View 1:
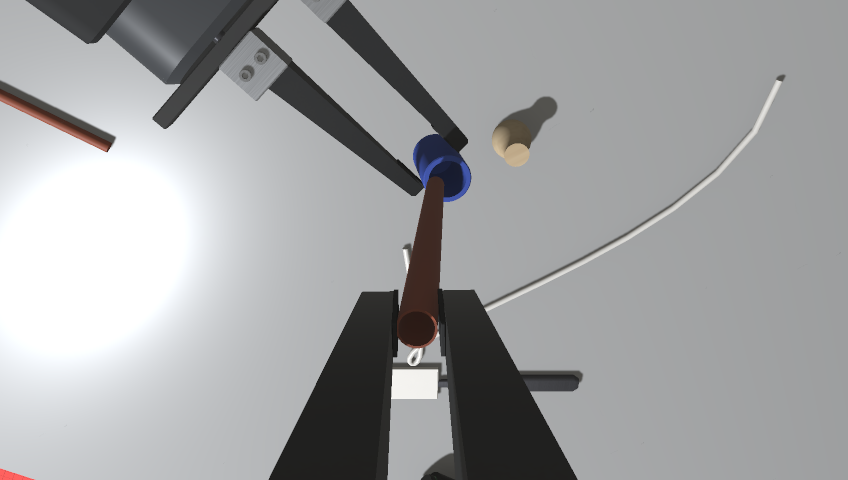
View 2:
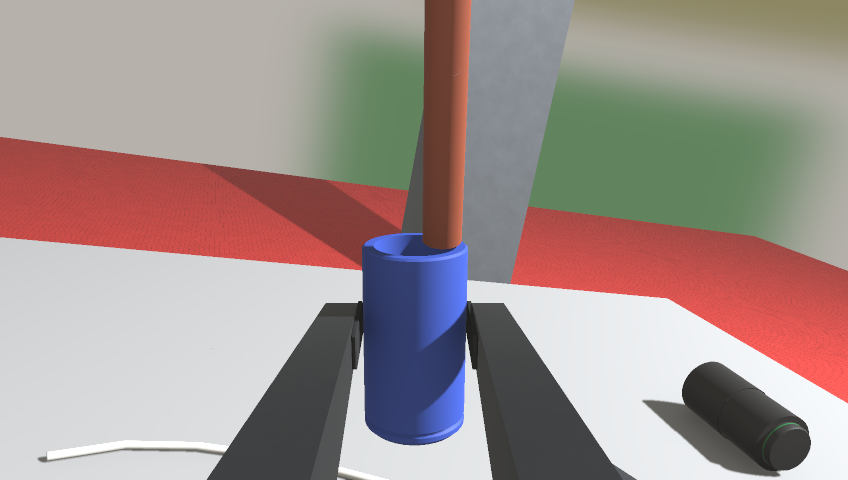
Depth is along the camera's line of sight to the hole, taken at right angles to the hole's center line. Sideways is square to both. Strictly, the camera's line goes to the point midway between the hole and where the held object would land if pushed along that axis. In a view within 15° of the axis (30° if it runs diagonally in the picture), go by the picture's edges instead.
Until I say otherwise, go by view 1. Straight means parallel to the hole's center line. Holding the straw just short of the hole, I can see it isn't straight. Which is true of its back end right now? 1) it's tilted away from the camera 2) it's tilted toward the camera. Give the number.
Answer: 2

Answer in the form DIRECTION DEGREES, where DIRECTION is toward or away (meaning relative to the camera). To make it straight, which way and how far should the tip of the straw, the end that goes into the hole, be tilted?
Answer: toward 13

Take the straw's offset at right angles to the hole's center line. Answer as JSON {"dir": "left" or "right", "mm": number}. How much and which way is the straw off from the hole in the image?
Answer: {"dir": "left", "mm": 5}

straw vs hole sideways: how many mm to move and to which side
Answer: 5 mm, right

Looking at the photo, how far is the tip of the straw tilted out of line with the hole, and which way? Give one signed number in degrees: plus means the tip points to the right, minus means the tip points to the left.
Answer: 4°
